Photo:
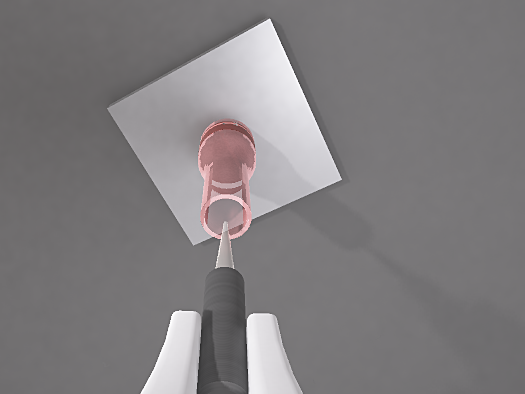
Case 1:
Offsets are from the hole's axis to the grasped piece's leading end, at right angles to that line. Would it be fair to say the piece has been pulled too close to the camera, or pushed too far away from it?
pushed
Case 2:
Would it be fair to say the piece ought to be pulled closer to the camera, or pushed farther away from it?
pulled
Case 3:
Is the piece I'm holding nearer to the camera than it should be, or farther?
It's farther than it should be.
